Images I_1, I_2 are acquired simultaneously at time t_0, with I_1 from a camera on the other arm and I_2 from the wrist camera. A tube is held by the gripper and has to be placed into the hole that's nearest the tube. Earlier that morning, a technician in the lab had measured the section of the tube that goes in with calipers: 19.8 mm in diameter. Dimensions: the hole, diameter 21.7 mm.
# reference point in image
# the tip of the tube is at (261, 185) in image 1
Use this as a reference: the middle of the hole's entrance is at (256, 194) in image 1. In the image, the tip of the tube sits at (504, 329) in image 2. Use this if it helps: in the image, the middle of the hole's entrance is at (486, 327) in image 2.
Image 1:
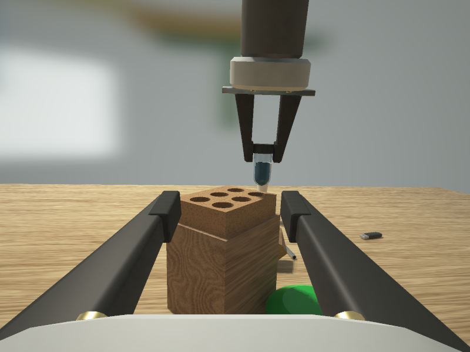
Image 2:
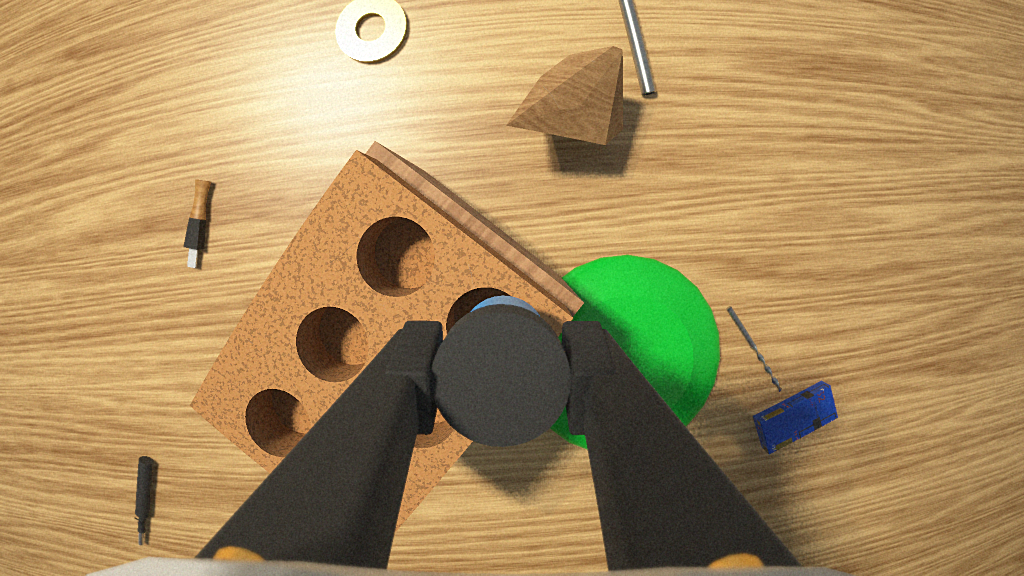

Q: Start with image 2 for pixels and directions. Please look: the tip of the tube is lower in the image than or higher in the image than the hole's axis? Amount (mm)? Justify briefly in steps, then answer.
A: Tip at (504, 329), hole at (486, 327)
Gap along the axis ≈ 10.1 mm
Pushed straight in, it lands at (504, 323)
Its miss has a component of 4.3 px toward the top of the picture
Scale that way ≈ 3.67 px/mm
Offset = 4.3 / 3.67 = 1.2 mm
=> Higher, 1.2 mm

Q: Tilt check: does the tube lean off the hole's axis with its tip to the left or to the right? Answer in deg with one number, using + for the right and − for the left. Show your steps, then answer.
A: Tip at (504, 329)
30 mm back along its center line: (502, 357)
If it were straight, that would be at (502, 357)
The difference has a component of 0.0 px to the left
At about 5.01 px/mm, that's 0.0 / 5.01 = 0.0 mm
Its tail end leans asin(0.0 / 30) = 0° that way
=> 0

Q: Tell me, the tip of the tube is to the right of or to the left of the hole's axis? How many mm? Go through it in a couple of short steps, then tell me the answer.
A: Tip at (504, 329), hole at (486, 327)
Gap along the axis ≈ 10.1 mm
Pushed straight in, it lands at (504, 323)
Its miss has a component of 18.8 px to the right
Scale that way ≈ 3.72 px/mm
Offset = 18.8 / 3.72 = 5.1 mm
=> Right, 5.1 mm
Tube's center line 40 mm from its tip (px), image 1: (263, 151)
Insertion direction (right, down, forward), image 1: [-0.03, 0.99, 0.16]
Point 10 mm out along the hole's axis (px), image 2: (484, 334)
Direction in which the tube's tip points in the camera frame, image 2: [0.00, -0.11, 0.99]
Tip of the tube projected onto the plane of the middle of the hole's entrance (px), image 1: (261, 194)

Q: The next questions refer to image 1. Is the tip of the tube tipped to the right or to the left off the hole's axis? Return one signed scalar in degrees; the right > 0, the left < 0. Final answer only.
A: 0
